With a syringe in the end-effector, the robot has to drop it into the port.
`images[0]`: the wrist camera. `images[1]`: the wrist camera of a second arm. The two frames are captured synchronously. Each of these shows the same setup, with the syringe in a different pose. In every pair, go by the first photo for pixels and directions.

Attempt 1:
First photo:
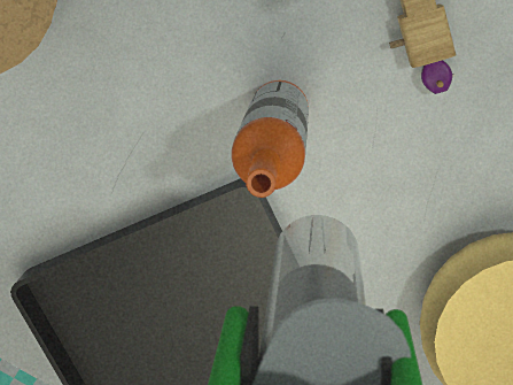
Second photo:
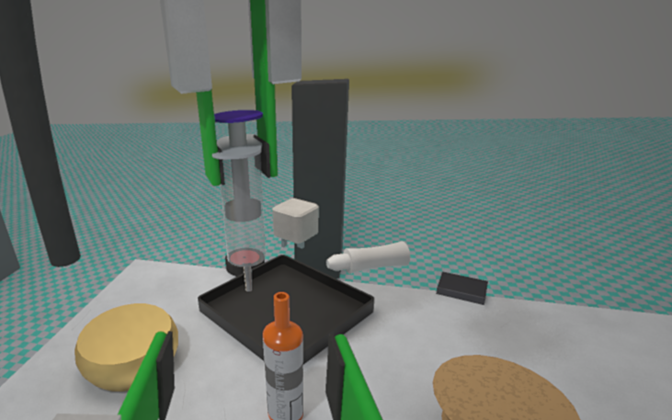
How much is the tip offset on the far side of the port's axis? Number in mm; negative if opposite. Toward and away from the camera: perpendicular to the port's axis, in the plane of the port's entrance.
+9.1
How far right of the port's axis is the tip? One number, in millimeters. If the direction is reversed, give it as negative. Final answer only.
+17.9
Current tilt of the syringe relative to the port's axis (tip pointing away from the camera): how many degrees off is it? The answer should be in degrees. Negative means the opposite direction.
0
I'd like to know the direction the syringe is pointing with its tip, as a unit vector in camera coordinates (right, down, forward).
[0.03, -0.24, 0.97]

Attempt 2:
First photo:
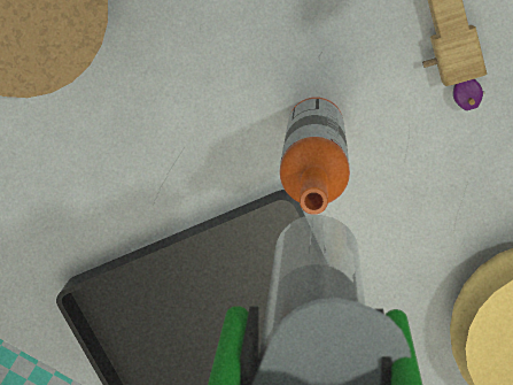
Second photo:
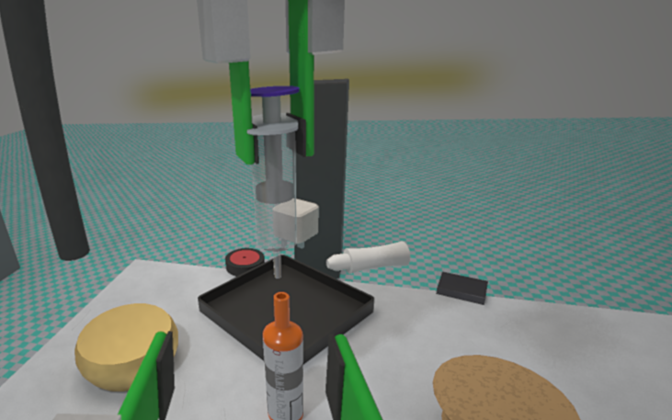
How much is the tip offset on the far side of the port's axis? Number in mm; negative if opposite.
+1.4
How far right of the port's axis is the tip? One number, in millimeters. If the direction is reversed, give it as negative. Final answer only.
+1.2
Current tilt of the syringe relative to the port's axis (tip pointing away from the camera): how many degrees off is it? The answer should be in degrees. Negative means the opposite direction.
0
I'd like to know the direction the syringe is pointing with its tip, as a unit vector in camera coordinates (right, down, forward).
[0.03, -0.24, 0.97]
